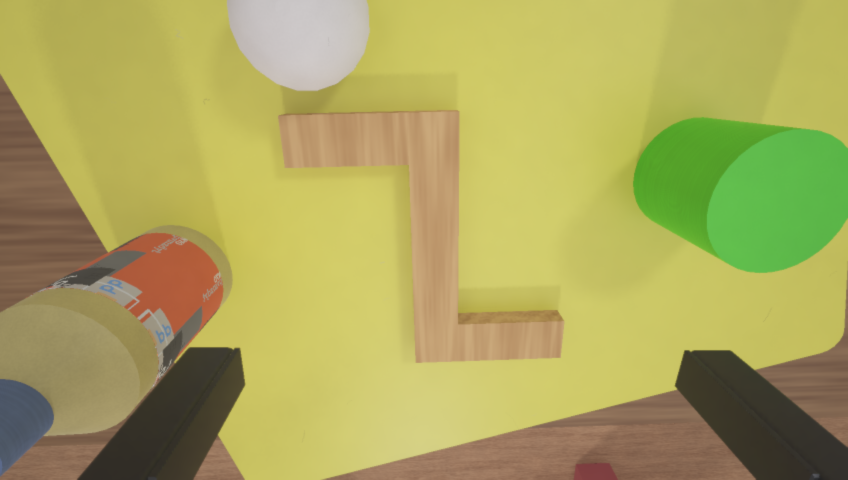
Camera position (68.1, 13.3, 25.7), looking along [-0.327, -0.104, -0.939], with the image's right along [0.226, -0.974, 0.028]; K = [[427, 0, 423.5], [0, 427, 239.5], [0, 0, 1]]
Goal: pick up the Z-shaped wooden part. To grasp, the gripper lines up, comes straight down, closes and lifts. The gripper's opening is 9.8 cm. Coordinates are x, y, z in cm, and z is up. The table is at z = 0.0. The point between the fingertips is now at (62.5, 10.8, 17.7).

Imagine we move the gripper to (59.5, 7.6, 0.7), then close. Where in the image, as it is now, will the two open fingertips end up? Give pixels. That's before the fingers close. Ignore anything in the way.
(391, 245) and (546, 248)

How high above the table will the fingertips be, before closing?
0.7 cm

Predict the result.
It's held firmly, and lifts cleanly.

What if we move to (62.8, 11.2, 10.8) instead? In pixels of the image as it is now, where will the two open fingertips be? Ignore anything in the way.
(303, 243) and (565, 247)

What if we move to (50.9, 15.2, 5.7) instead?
(224, 390) and (399, 390)
